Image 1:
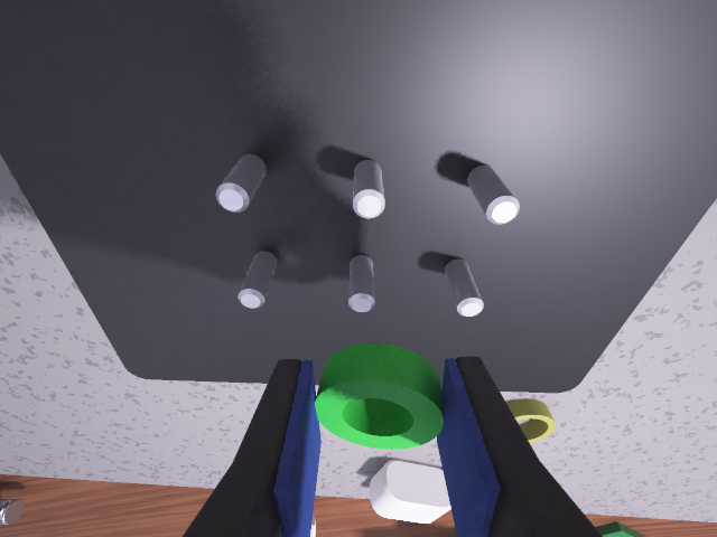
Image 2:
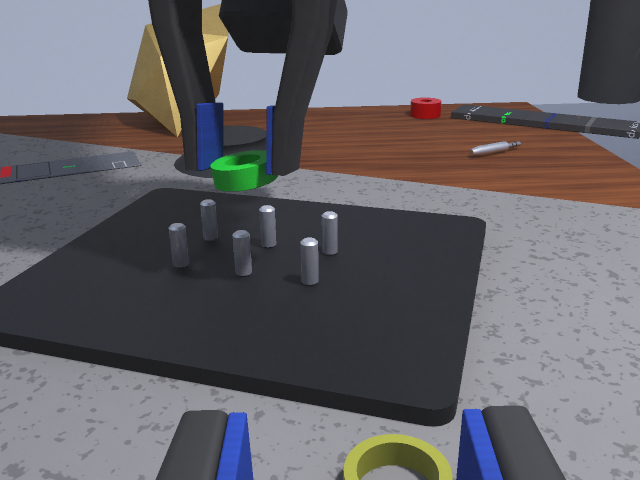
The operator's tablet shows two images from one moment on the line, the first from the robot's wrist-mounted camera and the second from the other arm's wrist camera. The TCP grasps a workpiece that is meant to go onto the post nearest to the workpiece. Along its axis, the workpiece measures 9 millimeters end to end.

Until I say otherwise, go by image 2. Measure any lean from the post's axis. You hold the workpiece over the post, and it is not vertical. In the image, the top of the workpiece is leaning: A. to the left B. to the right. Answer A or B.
A
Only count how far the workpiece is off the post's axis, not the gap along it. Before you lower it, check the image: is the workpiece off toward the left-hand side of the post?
No
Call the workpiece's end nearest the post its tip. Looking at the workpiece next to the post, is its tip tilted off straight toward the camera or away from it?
Its tip is tilted off toward the camera.
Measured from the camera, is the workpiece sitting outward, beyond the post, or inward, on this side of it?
Inward
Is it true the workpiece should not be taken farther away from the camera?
No
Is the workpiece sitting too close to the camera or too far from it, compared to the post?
Too close
